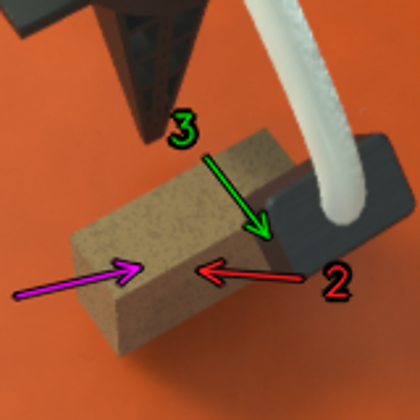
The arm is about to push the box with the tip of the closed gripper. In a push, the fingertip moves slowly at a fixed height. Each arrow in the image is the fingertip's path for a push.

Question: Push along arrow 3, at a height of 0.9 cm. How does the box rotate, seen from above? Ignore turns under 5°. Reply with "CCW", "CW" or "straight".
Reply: CW
